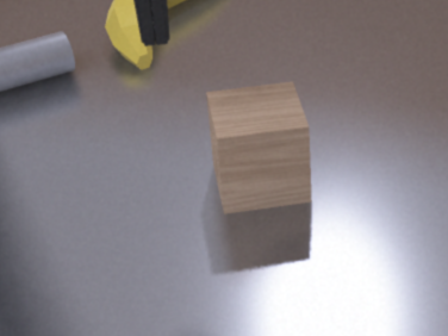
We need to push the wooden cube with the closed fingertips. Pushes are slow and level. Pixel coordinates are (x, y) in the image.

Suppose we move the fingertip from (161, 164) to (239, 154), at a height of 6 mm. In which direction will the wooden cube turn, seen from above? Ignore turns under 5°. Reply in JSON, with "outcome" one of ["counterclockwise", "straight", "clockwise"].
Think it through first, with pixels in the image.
In the image, it goes mostly right.
The center of mass is at (258, 146). Projected to the push's height, it's at (260, 174).
The push's line passes above the center of mass.
Pushing right, above the center of mass, turns it clockwise.
Answer: {"outcome": "clockwise"}
